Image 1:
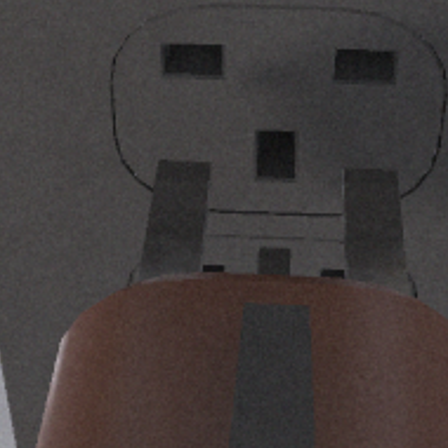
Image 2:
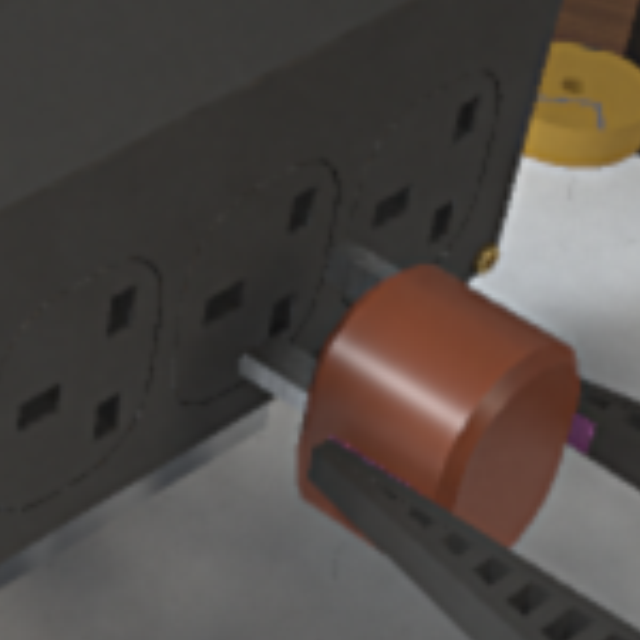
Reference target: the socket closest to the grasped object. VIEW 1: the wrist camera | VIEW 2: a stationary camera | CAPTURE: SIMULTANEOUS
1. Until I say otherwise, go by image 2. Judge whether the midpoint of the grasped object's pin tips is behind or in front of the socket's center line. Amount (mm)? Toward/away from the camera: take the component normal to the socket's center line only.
in front, 4 mm
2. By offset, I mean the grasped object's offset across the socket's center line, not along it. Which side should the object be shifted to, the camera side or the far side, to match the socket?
The far side, 4 mm.
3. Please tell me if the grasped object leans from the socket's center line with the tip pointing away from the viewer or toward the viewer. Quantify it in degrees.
0°
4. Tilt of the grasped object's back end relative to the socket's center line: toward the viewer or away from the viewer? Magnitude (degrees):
0°
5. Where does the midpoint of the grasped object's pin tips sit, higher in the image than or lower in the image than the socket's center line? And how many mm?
lower, 4 mm
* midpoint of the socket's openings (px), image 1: (277, 117)
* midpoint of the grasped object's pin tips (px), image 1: (275, 226)
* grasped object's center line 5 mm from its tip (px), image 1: (274, 263)
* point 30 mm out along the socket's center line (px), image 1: (271, 341)
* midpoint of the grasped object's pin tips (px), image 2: (285, 333)
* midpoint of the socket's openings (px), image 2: (254, 285)
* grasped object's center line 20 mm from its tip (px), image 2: (378, 392)
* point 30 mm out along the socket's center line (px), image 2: (390, 372)
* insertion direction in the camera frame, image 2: [-0.66, -0.55, 0.51]
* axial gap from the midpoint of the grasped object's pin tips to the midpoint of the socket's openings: 12 mm
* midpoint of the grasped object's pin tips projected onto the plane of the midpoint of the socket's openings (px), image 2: (232, 299)
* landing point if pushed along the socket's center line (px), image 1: (277, 147)
